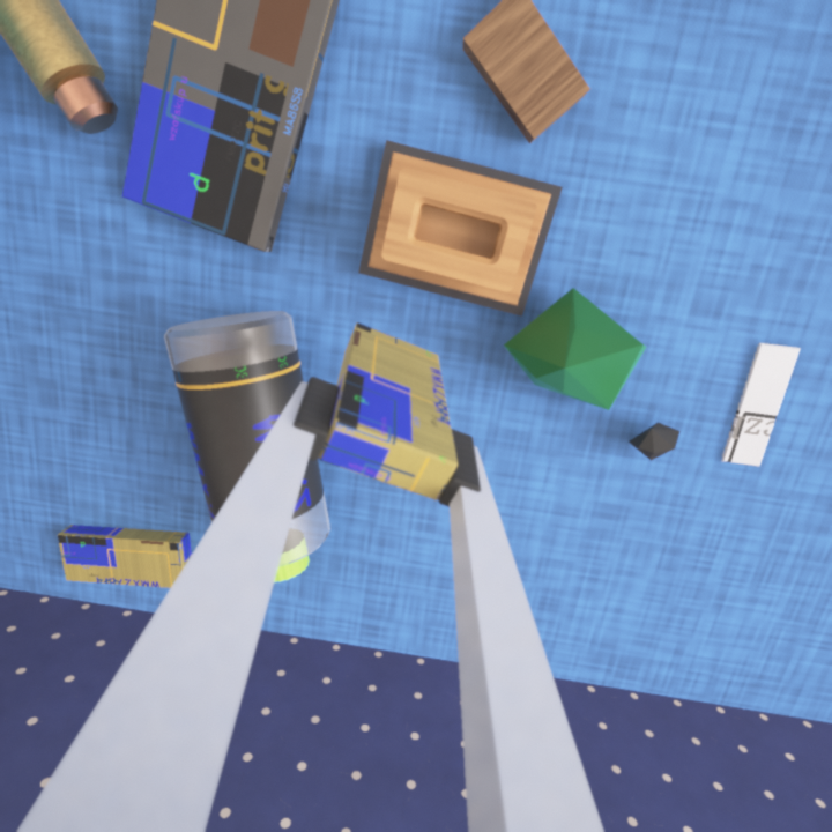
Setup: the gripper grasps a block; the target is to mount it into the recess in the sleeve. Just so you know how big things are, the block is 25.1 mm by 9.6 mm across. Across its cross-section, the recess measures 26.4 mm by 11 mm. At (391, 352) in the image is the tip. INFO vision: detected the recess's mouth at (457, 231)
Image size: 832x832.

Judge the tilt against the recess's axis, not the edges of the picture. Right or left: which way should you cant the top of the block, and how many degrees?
Left, 5 degrees

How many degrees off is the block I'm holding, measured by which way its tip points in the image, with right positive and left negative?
-5°

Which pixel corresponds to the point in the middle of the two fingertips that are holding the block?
(389, 419)

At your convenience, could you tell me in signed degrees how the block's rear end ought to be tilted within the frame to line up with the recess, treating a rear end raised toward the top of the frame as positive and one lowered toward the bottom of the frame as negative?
+10°

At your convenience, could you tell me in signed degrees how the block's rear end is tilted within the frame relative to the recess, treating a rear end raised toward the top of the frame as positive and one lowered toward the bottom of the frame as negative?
-10°

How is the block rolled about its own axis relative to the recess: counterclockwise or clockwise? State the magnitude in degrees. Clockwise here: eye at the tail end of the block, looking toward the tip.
10° clockwise

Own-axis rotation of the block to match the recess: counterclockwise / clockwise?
Counterclockwise

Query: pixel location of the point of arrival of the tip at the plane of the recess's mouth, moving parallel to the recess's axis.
(400, 336)

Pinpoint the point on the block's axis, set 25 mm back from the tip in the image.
(390, 389)

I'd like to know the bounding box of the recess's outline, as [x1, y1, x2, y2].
[412, 202, 503, 259]

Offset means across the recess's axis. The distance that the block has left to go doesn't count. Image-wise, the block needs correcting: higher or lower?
Higher

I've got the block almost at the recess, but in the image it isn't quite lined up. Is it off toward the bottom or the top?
bottom

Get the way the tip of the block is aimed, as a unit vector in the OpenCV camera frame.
[-0.03, -0.46, 0.89]

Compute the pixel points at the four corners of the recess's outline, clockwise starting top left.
(421, 202), (503, 224), (493, 259), (412, 238)

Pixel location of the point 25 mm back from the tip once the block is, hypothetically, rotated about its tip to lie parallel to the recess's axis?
(380, 372)
